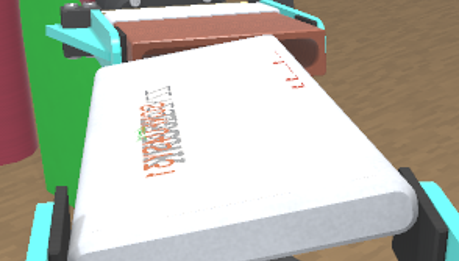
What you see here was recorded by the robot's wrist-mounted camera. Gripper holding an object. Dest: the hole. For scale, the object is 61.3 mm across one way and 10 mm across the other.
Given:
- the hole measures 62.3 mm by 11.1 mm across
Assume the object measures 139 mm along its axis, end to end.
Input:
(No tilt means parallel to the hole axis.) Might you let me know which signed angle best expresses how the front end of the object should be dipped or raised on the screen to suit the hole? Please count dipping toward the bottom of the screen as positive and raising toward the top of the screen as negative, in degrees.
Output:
+3°

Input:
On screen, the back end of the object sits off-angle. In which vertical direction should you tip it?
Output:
Up

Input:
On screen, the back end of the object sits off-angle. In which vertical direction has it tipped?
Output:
Down

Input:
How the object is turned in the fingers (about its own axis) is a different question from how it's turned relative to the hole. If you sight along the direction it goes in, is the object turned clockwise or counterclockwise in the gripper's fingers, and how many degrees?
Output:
Counterclockwise, 9 degrees

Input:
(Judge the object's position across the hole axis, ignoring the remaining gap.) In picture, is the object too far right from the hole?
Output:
No

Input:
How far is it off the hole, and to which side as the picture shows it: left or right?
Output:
16.7 mm to the left

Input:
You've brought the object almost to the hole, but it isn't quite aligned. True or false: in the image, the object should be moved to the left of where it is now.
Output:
False

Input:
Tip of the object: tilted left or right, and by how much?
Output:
Right by 7°

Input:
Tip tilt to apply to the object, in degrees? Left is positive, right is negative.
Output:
+7°

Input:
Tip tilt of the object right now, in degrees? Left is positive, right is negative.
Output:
-7°

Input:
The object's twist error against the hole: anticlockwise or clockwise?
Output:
The twist error is anticlockwise.
